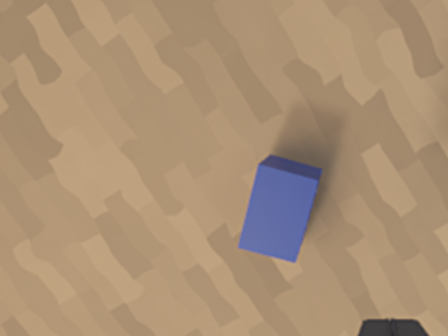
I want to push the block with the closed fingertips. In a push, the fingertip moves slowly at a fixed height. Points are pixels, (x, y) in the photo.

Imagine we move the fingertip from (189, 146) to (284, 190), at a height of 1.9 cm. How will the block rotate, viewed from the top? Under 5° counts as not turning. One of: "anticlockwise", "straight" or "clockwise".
clockwise
